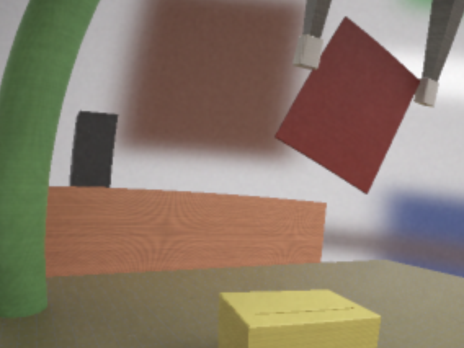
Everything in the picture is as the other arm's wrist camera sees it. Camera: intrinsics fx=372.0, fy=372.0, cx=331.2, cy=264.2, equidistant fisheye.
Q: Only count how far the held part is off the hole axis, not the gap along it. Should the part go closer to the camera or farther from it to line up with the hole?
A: Farther

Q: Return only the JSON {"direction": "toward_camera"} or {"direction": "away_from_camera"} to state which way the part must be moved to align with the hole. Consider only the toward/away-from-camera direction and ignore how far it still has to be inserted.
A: {"direction": "away_from_camera"}

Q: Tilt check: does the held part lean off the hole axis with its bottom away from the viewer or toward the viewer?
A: toward

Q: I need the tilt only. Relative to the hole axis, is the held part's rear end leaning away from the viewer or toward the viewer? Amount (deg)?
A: 8.9° away

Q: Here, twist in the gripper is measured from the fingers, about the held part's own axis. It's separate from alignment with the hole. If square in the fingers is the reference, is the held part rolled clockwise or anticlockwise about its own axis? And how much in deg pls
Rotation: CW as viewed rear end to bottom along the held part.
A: 0.4° clockwise

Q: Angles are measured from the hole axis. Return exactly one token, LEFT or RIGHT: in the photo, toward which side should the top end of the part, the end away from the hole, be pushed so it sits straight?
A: LEFT

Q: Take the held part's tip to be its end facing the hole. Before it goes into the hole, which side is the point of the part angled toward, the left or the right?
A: It's angled toward the left.

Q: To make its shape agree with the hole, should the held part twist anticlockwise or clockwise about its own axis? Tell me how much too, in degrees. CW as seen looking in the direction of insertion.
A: 0.0°

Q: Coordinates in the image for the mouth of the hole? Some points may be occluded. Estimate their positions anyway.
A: (306, 310)

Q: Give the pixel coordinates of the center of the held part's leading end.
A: (323, 167)

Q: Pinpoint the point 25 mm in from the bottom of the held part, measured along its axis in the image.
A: (346, 123)

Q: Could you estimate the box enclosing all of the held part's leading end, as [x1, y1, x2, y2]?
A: [274, 137, 367, 194]

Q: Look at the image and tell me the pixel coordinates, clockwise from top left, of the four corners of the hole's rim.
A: (254, 312), (351, 307), (354, 308), (255, 314)

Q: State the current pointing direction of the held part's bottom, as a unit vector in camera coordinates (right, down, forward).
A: [-0.43, 0.90, -0.01]

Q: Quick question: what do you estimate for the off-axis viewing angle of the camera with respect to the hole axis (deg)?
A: 73.3

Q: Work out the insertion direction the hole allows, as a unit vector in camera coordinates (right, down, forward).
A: [-0.10, 0.98, 0.16]

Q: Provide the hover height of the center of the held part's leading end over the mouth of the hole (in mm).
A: 73.0

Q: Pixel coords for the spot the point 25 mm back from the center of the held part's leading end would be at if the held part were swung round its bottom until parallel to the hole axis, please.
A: (329, 116)

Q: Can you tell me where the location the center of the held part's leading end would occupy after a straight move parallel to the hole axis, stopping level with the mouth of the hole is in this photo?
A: (309, 316)

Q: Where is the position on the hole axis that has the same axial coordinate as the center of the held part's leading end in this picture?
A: (320, 168)
